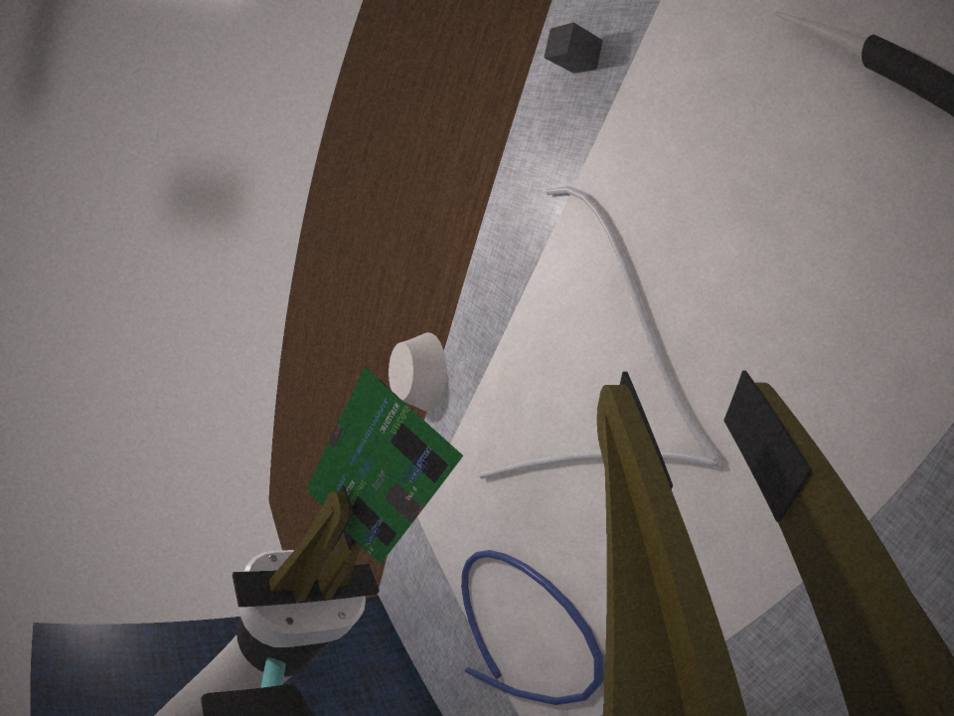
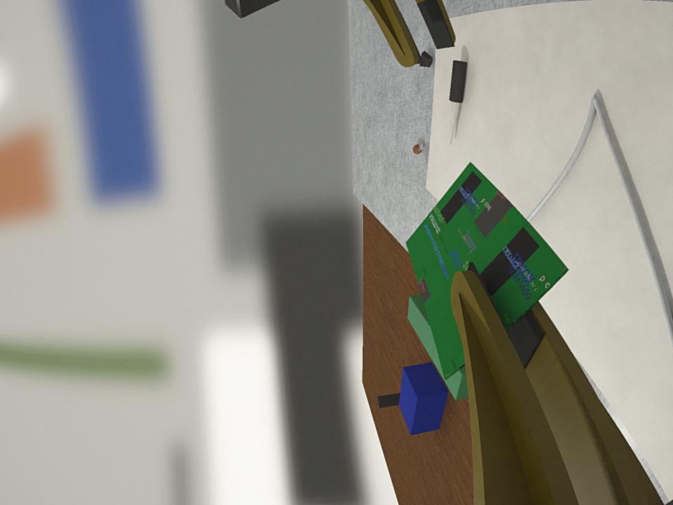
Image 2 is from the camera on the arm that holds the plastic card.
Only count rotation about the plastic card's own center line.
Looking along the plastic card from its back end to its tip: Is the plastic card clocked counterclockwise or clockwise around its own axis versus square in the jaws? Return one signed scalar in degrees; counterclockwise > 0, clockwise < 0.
-31
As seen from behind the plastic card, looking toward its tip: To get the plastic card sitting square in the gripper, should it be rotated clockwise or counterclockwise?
counterclockwise
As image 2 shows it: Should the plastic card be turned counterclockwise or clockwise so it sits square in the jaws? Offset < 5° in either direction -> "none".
counterclockwise
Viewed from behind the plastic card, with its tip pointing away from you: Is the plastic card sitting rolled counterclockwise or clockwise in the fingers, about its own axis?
clockwise
